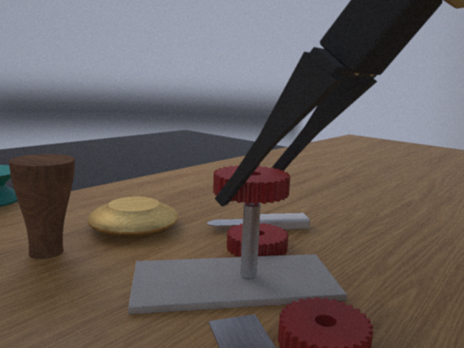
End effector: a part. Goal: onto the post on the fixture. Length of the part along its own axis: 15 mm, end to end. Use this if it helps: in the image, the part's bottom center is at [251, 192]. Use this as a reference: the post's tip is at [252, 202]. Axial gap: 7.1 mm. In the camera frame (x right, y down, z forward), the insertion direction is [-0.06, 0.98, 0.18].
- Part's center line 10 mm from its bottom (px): [251, 179]
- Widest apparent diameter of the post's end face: 12 px
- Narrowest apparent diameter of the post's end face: 4 px
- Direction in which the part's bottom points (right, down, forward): [-0.06, 0.98, 0.18]
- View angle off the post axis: 73 deg
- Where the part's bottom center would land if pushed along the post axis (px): [250, 201]
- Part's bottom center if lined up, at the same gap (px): [252, 193]
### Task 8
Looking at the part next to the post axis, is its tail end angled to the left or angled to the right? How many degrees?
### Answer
0 deg
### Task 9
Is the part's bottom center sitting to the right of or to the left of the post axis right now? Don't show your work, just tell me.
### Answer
Left
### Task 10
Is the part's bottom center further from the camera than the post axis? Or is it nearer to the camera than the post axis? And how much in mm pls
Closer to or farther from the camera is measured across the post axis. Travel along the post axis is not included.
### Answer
Unclear from this view: probably between 2.0 mm nearer and 9.0 mm further. I'd look again from closer, or from another side.
